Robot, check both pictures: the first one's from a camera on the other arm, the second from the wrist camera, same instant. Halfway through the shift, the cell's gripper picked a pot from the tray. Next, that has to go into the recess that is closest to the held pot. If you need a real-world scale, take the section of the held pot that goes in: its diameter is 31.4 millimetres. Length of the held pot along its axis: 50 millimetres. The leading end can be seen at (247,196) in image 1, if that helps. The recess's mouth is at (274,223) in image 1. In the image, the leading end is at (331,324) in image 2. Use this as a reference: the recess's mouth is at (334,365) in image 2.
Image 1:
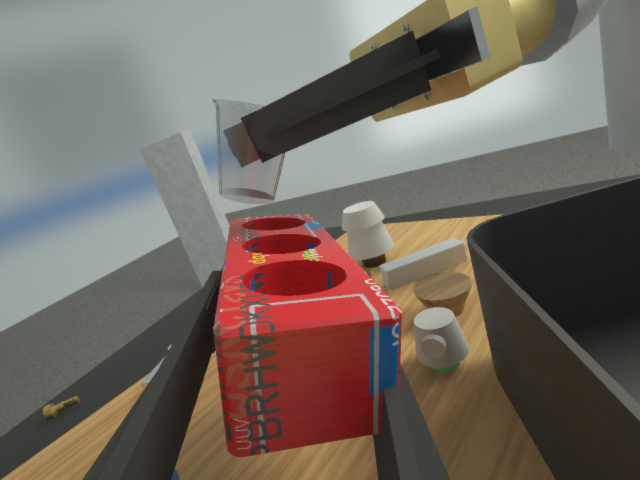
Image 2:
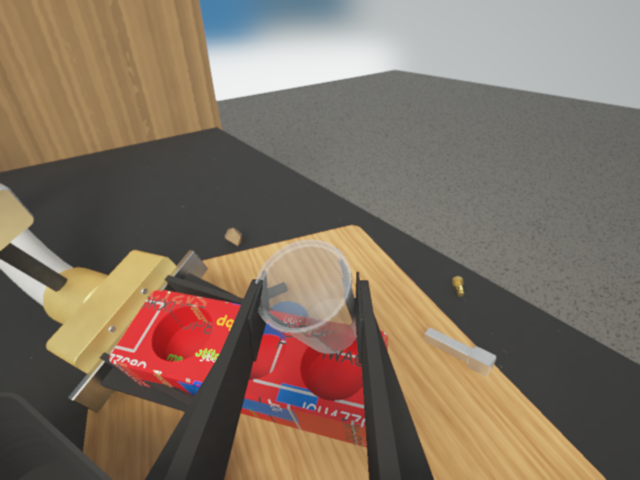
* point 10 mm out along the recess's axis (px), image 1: (273,206)
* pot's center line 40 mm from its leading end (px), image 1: (254,124)
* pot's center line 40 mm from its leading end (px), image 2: (308,292)
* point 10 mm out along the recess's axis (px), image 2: (332,357)
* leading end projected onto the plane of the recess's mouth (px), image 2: (334,340)
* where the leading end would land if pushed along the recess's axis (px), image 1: (249,226)

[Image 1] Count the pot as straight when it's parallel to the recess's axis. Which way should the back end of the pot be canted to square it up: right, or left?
It should be canted left.

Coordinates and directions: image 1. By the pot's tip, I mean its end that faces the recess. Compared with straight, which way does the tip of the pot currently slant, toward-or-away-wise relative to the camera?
Away from the camera

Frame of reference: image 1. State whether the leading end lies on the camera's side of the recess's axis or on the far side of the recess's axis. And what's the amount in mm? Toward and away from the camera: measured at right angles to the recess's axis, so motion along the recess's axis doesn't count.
camera's side, 4.1 mm
